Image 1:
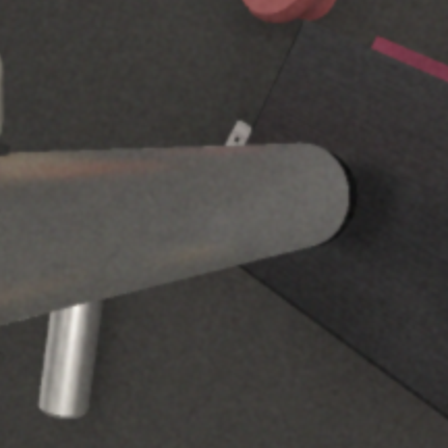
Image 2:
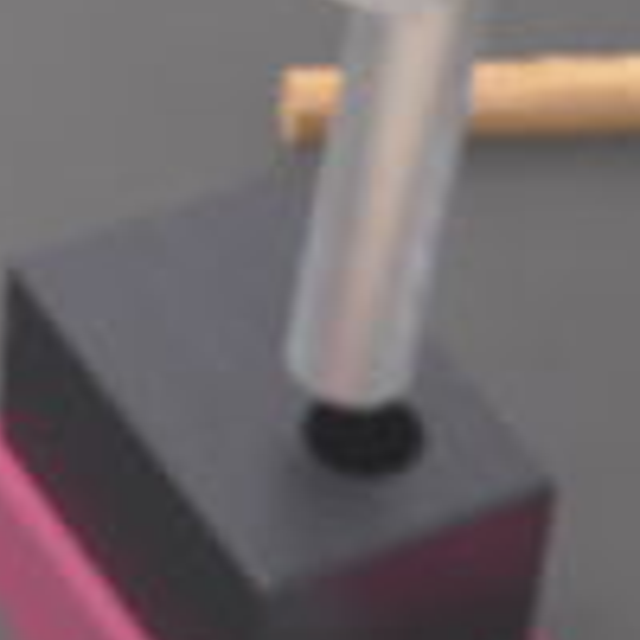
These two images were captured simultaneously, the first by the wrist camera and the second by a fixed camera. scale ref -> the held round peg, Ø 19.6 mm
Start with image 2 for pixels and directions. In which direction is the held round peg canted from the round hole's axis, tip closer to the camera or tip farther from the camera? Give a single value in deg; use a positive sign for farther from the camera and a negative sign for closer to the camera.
-8

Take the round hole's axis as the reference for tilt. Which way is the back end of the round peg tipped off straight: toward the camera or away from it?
The back end is tipped away from the camera.

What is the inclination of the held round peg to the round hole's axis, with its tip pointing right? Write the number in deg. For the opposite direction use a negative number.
-3

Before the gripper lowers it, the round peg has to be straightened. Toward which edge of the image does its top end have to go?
Left

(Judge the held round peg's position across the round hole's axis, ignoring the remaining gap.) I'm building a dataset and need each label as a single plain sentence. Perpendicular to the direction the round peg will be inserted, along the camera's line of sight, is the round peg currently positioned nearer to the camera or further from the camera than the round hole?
It is positioned further from the camera.

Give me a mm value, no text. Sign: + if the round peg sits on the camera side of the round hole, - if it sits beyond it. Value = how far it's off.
-1.8
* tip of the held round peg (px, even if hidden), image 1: (306, 194)
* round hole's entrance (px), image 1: (312, 198)
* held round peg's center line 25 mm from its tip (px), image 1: (232, 205)
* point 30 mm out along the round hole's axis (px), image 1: (227, 185)
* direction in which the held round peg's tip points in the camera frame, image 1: [0.63, -0.14, 0.76]
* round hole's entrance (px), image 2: (363, 433)
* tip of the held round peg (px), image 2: (347, 376)
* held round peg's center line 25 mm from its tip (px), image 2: (373, 243)
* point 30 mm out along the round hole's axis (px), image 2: (382, 291)
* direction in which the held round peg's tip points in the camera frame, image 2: [-0.13, 0.86, 0.49]
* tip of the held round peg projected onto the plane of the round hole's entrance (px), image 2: (341, 421)
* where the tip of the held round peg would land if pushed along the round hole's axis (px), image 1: (330, 198)

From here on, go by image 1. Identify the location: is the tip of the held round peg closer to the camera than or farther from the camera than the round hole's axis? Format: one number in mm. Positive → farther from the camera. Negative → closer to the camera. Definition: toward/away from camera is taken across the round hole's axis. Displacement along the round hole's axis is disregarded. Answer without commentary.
-4.1

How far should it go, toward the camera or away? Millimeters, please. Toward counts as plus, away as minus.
-4.1 mm
